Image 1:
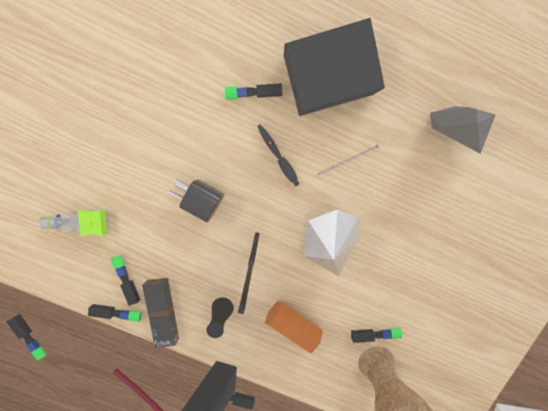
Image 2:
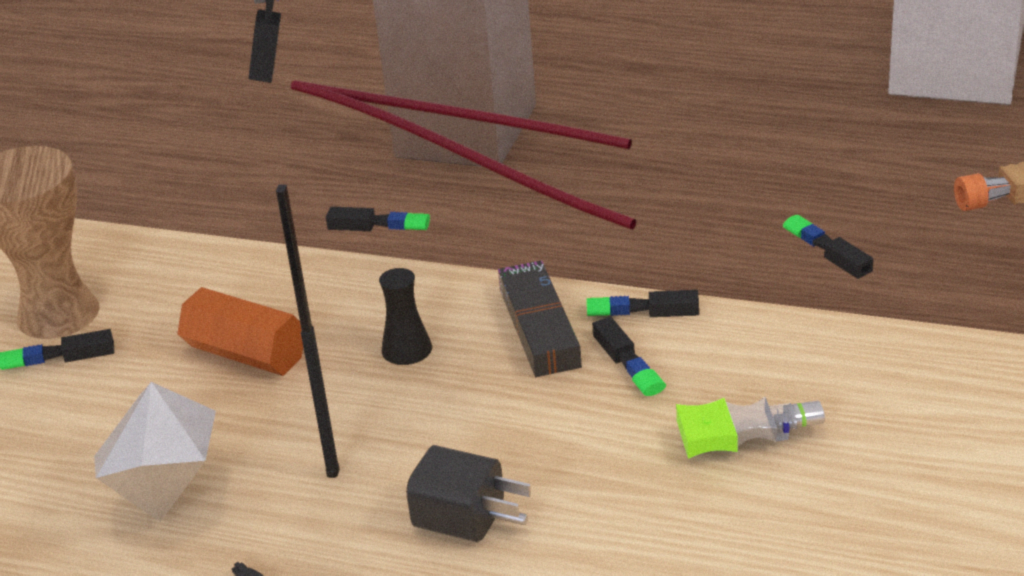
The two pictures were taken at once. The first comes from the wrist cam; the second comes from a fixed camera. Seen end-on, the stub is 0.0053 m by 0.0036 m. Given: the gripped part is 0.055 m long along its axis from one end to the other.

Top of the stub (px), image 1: [241, 309]
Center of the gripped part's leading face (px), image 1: [225, 375]
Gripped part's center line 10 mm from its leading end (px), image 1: [213, 394]
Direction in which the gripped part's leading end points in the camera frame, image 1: [0.26, -0.14, 0.95]
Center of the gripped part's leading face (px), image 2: [261, 74]
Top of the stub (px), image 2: [281, 188]
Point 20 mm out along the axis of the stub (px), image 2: [273, 144]
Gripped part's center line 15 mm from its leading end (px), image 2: [265, 39]
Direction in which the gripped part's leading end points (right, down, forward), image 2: [-0.19, 0.80, 0.57]
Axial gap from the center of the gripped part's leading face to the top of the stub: 52.1 mm
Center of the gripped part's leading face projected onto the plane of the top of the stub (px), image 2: [282, 190]
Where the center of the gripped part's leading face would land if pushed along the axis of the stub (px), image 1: [240, 305]

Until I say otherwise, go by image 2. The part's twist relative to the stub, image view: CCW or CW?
CCW

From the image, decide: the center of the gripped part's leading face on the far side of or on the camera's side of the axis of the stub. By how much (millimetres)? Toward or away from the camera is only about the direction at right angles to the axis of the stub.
2.2 mm to the camera's side

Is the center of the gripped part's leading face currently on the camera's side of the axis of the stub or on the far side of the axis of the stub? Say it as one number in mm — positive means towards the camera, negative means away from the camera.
2.2

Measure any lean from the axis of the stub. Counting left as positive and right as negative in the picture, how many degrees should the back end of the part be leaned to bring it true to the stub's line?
15°
